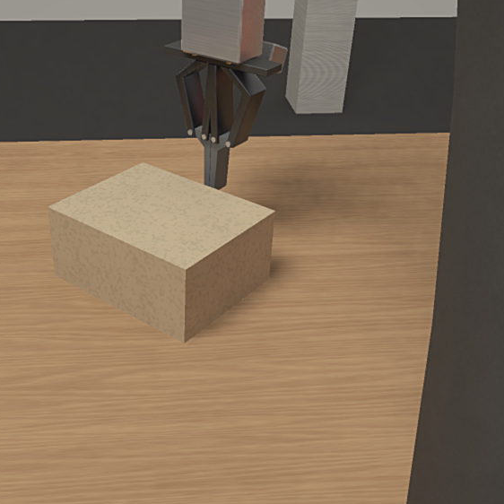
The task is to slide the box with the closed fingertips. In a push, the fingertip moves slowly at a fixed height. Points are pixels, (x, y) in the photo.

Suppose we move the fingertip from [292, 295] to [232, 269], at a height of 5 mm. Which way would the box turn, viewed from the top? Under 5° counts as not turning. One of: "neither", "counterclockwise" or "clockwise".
counterclockwise
